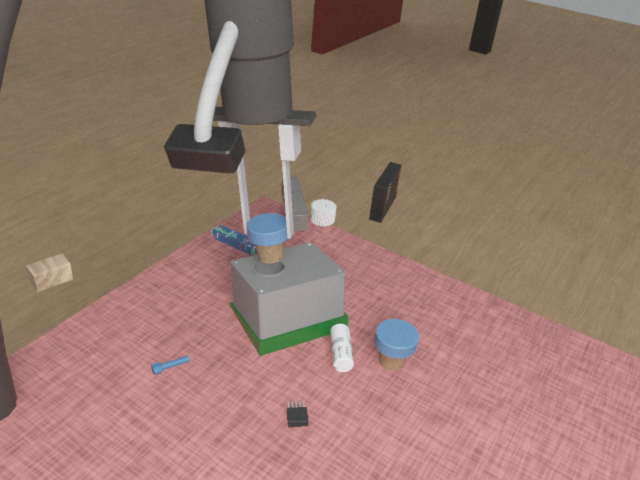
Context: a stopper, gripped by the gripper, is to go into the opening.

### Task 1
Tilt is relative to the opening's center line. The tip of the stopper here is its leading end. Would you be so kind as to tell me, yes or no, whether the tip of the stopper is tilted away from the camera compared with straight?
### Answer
Yes
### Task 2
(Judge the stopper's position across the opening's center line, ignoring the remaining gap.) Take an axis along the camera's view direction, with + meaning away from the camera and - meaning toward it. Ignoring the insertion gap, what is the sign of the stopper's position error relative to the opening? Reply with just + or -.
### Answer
+
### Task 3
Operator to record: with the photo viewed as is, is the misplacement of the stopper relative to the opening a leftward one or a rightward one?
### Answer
Rightward
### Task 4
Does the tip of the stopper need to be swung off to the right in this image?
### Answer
No.
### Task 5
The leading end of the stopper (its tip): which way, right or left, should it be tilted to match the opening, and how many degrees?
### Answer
Left, 3°
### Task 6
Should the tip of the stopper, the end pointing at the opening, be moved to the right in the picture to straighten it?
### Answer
No
